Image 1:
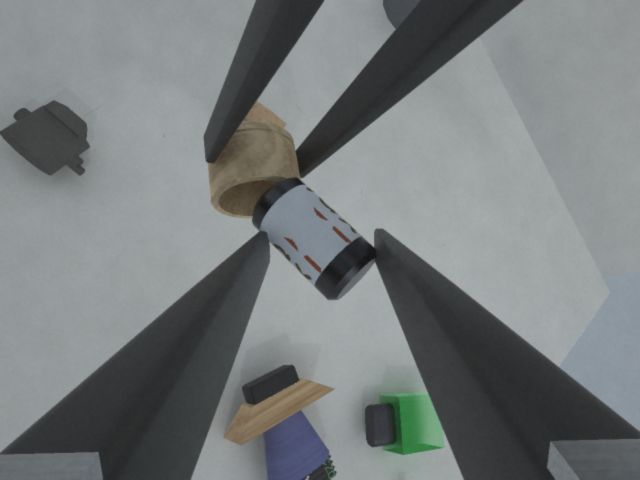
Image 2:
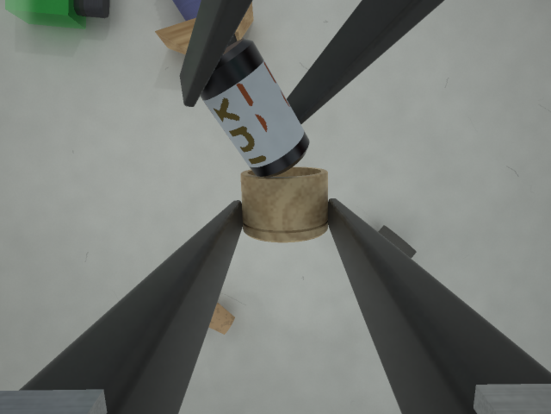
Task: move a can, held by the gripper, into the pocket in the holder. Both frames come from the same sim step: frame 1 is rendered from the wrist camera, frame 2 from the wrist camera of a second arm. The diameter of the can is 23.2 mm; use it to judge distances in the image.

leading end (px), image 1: (273, 199)
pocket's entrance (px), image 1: (257, 199)
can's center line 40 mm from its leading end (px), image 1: (354, 277)
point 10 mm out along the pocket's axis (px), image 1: (260, 223)
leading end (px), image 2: (283, 160)
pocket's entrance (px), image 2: (284, 171)
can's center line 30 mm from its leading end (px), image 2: (237, 86)
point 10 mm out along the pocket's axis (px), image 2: (283, 146)
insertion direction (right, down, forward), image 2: [0.02, 0.98, 0.20]
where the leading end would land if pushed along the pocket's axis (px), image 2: (283, 175)
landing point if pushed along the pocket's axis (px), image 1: (271, 185)
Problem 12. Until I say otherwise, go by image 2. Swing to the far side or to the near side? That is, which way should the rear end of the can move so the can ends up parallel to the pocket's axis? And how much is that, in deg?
far side, 21°
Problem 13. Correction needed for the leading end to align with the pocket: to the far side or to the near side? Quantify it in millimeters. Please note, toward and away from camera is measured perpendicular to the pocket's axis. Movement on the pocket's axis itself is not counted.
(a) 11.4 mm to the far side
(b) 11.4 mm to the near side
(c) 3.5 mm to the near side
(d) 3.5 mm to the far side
a
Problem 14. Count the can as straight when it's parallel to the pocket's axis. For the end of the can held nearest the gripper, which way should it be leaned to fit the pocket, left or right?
right
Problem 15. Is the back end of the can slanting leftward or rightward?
It slants leftward.
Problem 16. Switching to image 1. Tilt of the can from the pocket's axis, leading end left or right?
left
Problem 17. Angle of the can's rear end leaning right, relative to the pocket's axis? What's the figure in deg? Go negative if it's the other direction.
35
